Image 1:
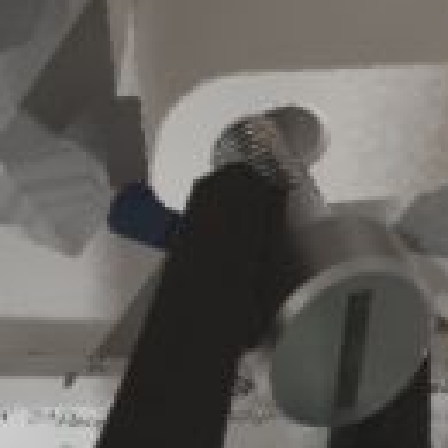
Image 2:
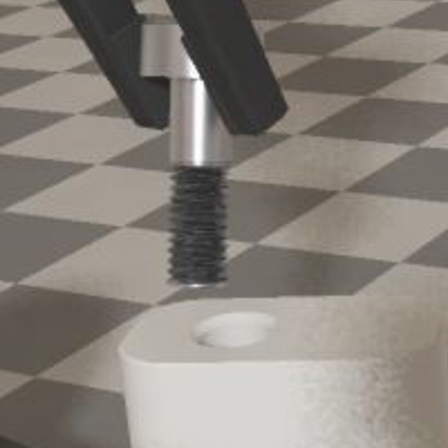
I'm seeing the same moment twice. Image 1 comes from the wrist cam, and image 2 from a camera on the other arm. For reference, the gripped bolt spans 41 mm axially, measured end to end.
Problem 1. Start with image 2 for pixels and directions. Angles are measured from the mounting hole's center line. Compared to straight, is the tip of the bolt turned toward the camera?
Yes
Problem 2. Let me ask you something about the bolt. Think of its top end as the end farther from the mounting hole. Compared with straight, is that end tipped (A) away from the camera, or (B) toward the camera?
A
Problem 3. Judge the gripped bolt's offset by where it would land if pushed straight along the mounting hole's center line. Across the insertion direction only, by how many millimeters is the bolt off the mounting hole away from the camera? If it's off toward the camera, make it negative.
+6.7 mm
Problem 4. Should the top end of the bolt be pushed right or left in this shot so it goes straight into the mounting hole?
Left.
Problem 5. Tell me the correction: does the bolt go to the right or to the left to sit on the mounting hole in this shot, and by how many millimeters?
To the right, 4.9 millimeters
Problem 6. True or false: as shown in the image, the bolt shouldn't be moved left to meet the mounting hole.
True
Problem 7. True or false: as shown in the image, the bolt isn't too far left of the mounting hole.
False
